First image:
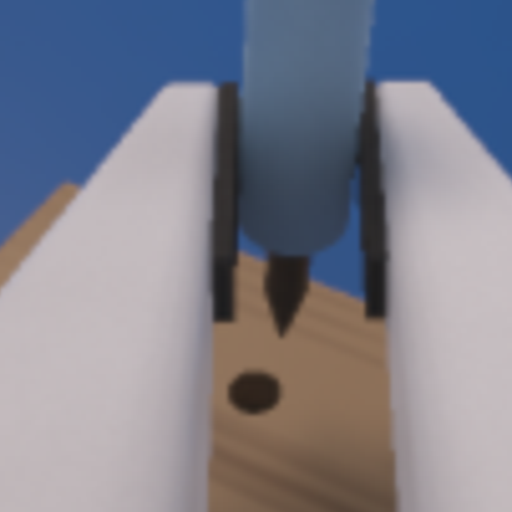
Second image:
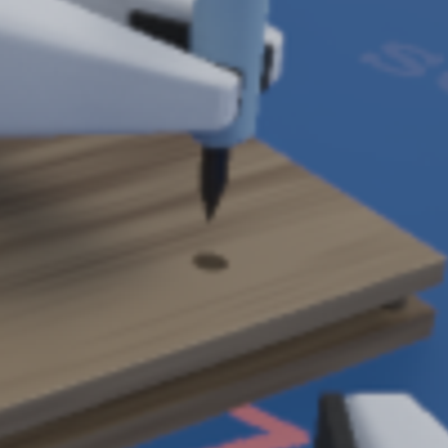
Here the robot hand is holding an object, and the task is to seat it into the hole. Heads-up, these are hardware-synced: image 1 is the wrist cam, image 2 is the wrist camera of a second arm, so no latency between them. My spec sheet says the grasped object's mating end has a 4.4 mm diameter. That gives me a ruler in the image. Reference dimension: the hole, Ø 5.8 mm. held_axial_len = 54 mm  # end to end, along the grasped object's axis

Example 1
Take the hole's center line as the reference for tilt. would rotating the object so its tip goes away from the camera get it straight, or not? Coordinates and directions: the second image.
no
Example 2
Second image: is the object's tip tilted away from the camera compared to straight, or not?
yes
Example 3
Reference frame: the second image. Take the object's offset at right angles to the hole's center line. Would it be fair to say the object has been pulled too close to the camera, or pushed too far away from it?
pulled
